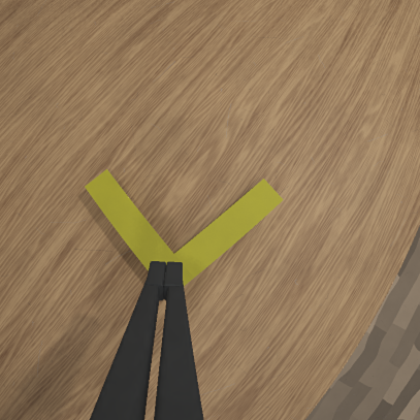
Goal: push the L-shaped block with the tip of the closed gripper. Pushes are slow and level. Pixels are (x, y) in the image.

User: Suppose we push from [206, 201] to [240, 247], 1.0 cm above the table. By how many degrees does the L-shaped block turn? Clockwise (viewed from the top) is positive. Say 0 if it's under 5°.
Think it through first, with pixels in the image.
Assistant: In the image, it goes mostly down.
The center of mass is at [179, 231].
The push's line passes right of the center of mass.
Pushing down, right of the center of mass, turns it clockwise.
Answer: 28
